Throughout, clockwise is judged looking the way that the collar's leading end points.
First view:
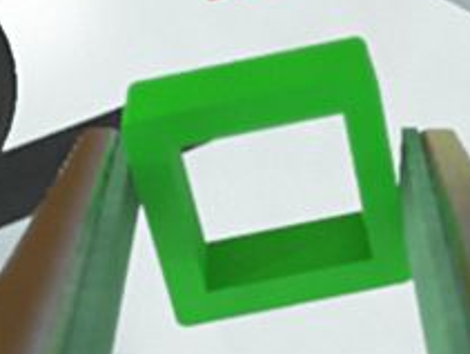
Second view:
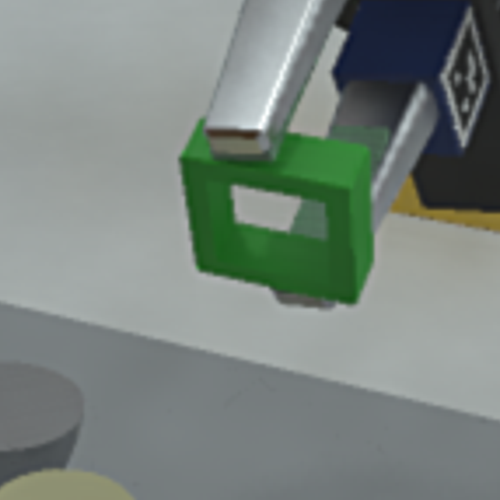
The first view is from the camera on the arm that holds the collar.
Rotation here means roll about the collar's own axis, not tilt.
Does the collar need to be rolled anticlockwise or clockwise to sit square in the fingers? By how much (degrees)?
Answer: Clockwise, 11.3 degrees
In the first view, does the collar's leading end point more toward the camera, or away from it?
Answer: Away
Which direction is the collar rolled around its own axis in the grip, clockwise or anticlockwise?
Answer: Anticlockwise
